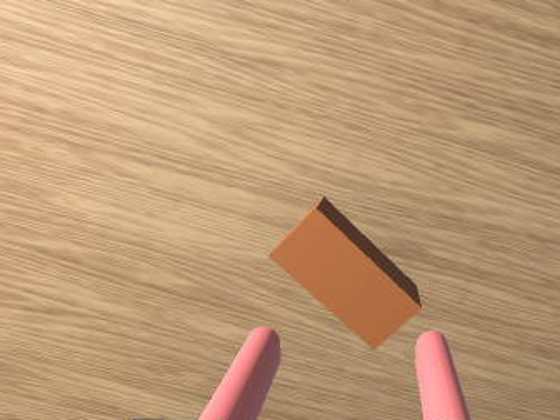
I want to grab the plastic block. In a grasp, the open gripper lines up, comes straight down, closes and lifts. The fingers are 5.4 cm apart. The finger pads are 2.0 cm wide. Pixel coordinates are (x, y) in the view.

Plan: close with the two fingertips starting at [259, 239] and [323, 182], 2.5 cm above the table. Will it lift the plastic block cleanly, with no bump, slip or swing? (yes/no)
no
